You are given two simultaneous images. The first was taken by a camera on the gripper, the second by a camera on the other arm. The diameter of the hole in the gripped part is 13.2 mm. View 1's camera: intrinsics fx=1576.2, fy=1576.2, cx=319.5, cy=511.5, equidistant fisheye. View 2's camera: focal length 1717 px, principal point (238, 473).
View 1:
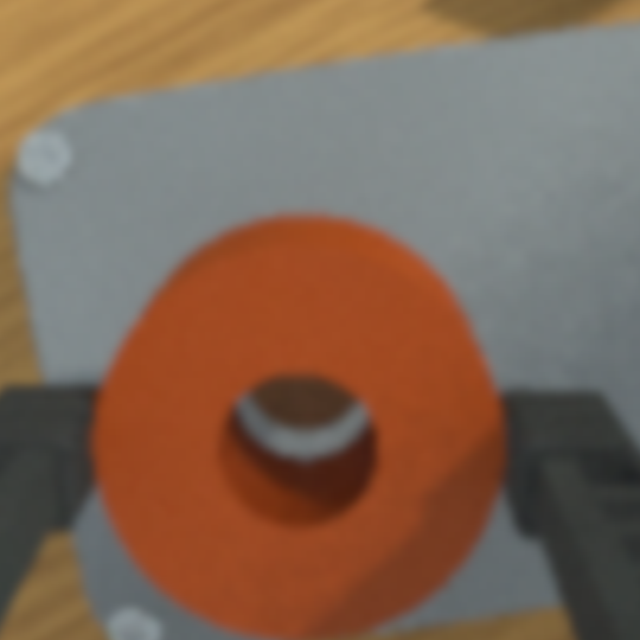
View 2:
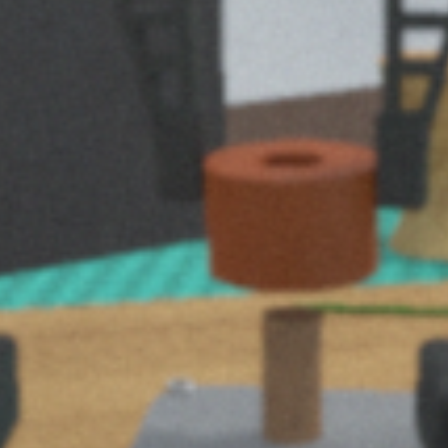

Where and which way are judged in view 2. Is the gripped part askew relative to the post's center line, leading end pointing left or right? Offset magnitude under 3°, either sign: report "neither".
neither

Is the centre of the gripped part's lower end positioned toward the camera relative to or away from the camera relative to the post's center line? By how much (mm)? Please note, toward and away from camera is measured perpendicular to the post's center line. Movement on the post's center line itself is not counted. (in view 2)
0.0 mm

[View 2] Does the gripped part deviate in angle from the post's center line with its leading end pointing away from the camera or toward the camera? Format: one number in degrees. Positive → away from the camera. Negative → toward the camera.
1.8
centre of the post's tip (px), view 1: (304, 372)
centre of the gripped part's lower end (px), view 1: (304, 390)
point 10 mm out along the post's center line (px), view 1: (304, 391)
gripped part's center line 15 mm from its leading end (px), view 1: (300, 429)
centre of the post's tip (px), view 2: (292, 313)
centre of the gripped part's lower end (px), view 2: (293, 268)
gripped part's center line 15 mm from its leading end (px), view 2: (292, 194)
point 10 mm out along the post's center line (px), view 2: (293, 265)
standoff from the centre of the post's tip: 9.3 mm
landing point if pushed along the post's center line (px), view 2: (292, 313)
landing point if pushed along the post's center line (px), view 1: (304, 372)
